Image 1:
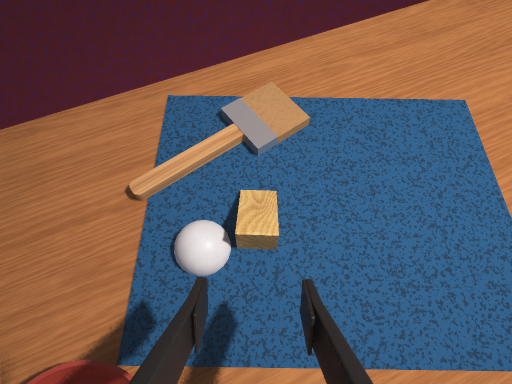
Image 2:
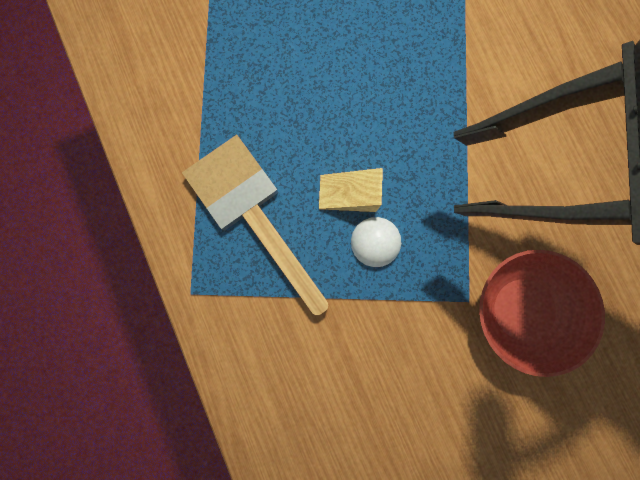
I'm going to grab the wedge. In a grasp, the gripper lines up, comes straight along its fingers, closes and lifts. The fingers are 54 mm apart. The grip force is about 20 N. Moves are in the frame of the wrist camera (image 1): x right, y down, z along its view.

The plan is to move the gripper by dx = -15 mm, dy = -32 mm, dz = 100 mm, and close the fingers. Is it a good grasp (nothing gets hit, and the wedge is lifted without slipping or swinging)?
No.

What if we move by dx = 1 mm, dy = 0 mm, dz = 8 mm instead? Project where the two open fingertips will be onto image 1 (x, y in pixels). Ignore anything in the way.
[210, 289] and [300, 291]

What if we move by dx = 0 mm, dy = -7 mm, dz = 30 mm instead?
[214, 269] and [294, 271]
